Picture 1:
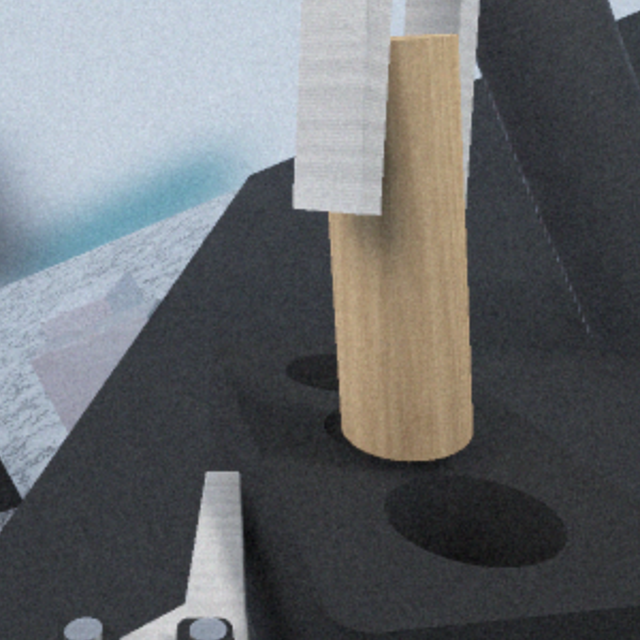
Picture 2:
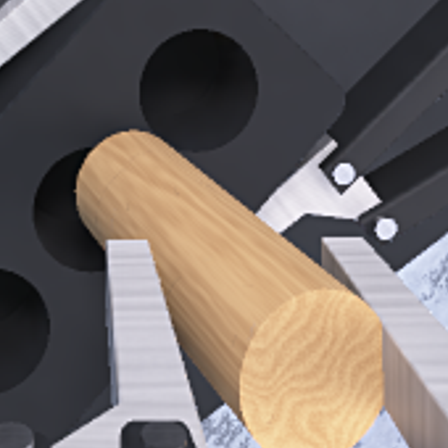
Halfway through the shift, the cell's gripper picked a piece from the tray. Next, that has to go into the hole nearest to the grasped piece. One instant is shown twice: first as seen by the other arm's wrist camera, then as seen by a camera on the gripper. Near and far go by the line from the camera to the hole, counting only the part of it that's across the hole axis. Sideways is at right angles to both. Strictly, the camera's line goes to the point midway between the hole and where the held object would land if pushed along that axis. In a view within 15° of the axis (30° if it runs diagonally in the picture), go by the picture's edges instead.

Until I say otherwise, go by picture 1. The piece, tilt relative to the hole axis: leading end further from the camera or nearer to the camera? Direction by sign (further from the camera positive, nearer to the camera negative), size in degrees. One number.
7

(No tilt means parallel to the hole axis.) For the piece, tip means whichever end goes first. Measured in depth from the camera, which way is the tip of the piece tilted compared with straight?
Away from the camera

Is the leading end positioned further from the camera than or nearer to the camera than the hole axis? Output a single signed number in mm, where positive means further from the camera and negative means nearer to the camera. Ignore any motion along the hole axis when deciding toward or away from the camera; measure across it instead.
-7.6

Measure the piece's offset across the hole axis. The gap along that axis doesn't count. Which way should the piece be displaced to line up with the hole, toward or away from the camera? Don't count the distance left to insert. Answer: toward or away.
away

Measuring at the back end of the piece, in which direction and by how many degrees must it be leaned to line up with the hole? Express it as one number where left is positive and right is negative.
-3°

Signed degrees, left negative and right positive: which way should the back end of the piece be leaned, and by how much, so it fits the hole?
+3°

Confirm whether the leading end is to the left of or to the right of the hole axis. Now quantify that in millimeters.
Right, 2.3 mm

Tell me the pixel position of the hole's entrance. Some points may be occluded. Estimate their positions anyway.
(392, 428)

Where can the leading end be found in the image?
(405, 425)

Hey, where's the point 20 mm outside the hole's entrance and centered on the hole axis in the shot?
(393, 315)

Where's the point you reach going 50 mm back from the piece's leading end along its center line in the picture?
(391, 127)

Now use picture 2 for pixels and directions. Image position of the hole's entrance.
(94, 209)

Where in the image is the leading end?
(129, 187)

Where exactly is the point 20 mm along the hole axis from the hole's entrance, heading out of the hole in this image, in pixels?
(117, 256)

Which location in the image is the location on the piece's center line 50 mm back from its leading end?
(261, 320)

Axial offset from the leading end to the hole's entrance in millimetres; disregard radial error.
3.8 mm

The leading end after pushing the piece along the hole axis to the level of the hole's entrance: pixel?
(124, 180)

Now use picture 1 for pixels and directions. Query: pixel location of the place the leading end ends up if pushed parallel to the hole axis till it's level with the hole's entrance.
(405, 447)

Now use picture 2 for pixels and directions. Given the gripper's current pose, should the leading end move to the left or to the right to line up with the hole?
Left

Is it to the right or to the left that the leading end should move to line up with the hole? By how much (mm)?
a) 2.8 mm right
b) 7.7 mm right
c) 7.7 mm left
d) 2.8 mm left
c
